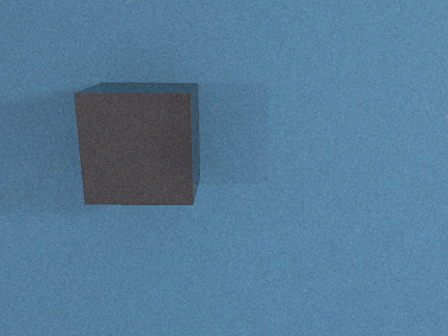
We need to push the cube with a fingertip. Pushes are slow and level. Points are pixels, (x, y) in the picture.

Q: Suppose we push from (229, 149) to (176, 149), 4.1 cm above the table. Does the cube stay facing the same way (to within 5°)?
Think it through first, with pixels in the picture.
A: In the picture, it goes mostly left.
The center of mass is at (144, 140). Projected to the push's height, it's at (138, 147).
The push's line passes through the center of mass.
Pushing left, through the center of mass, slides it with almost no turn.
Answer: Yes.
